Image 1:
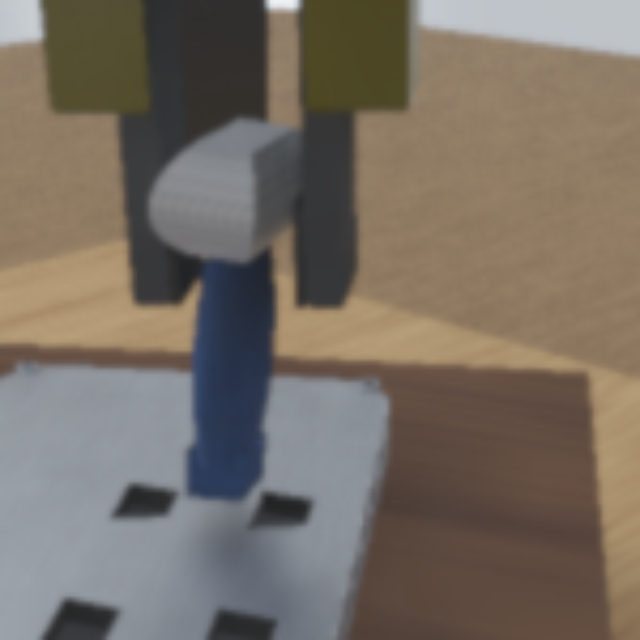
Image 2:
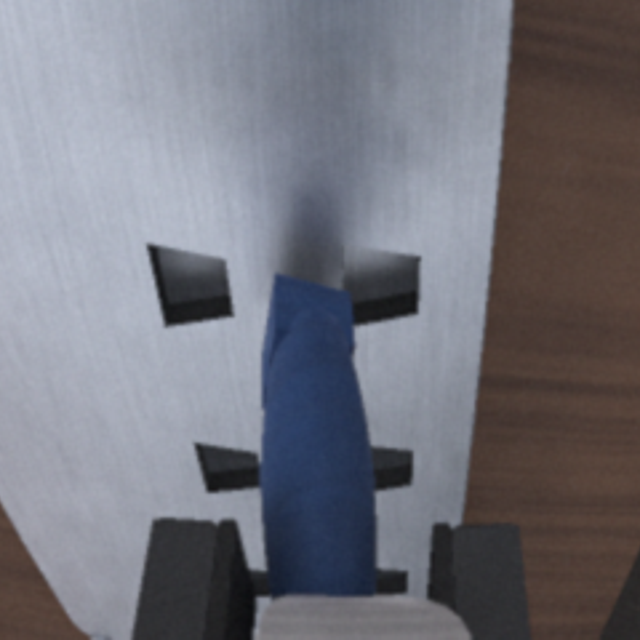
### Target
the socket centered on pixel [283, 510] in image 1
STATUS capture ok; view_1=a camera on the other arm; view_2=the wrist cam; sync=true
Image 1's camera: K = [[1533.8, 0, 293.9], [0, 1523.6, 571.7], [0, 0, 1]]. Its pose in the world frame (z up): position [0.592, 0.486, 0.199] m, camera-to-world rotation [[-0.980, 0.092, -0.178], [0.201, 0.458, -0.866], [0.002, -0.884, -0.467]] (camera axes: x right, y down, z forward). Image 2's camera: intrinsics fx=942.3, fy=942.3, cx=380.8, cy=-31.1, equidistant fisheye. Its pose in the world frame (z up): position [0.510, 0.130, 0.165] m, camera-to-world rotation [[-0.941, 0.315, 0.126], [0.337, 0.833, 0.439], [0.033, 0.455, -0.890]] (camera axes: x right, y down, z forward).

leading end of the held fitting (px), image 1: (227, 485)
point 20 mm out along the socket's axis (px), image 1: (282, 414)
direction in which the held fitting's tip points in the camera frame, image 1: [-0.07, 0.88, 0.48]
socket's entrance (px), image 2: (381, 287)
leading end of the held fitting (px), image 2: (305, 316)
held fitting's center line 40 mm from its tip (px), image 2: (321, 573)
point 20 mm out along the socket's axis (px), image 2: (386, 398)
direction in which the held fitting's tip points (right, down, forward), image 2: [-0.10, -0.46, 0.88]
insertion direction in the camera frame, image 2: [-0.03, -0.46, 0.89]
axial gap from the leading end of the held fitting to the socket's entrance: 4.9 mm
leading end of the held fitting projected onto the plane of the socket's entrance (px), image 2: (306, 291)
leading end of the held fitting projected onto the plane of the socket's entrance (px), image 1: (228, 508)
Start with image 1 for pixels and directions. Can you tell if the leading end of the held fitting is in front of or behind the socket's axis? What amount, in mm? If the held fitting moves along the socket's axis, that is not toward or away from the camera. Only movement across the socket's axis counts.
behind, 1.2 mm
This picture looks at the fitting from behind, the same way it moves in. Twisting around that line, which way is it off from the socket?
Clockwise.
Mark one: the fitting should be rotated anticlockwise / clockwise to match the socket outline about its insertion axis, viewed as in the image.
anticlockwise
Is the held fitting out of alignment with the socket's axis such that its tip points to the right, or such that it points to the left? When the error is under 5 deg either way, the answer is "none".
none
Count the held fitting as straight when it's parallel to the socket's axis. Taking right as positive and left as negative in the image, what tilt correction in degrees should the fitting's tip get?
4°
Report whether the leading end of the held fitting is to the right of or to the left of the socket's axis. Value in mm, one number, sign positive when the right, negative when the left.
-10.6
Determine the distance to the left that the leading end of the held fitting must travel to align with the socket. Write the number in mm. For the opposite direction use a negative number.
-10.6
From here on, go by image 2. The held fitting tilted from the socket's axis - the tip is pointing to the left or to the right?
left
